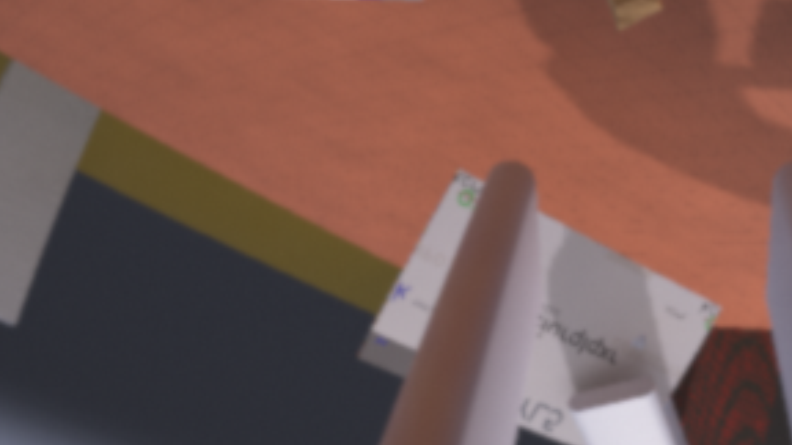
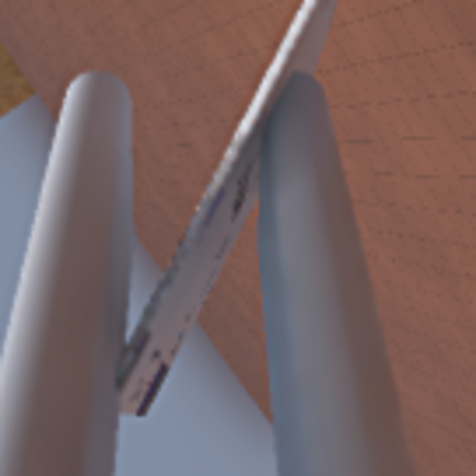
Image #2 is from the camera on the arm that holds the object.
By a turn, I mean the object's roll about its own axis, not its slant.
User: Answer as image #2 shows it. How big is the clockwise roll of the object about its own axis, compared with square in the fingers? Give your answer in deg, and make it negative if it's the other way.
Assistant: 27
